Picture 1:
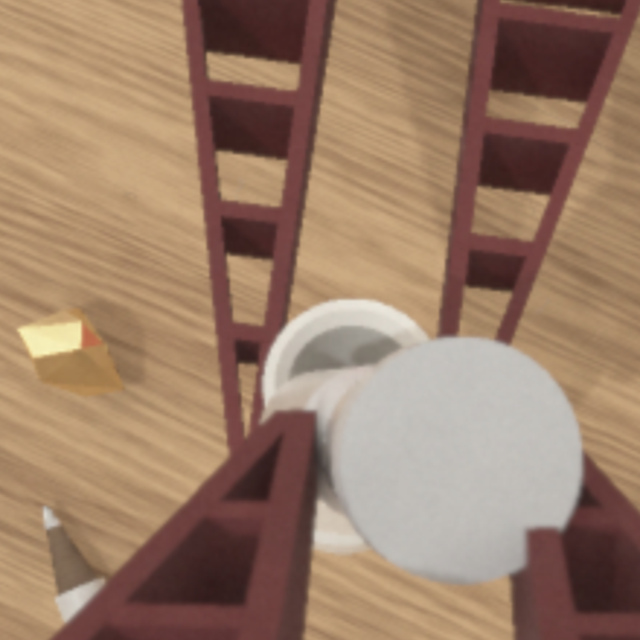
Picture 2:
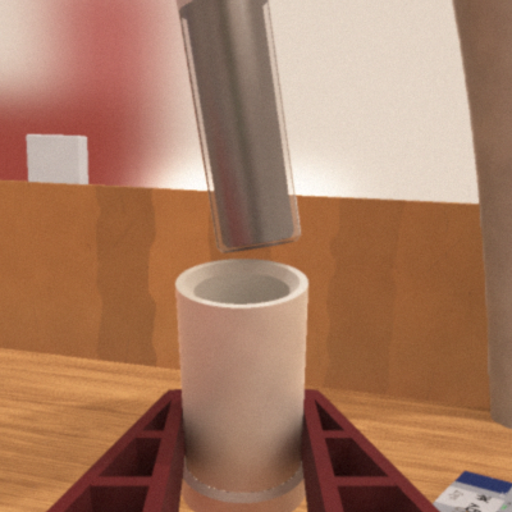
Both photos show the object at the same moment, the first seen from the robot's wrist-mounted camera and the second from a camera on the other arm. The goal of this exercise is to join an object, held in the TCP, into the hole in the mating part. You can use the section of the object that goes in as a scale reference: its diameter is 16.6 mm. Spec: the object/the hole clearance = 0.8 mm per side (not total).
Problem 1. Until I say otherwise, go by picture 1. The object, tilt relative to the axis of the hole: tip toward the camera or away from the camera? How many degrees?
Away, 17 deg
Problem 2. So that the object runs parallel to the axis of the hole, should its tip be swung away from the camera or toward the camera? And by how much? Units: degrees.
Toward, 17 deg
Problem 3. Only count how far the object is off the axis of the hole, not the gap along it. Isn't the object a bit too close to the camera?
Yes
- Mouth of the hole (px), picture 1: [354, 383]
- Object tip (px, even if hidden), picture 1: [320, 433]
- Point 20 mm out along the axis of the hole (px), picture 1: [360, 335]
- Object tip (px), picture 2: [259, 246]
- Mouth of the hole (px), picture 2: [241, 281]
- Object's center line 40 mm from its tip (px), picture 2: [226, 26]
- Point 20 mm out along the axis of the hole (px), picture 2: [240, 173]
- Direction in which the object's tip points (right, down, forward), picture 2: [0.16, 0.96, 0.22]
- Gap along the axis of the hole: 3.8 mm
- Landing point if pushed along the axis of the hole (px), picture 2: [259, 265]
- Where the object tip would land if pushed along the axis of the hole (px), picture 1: [320, 441]
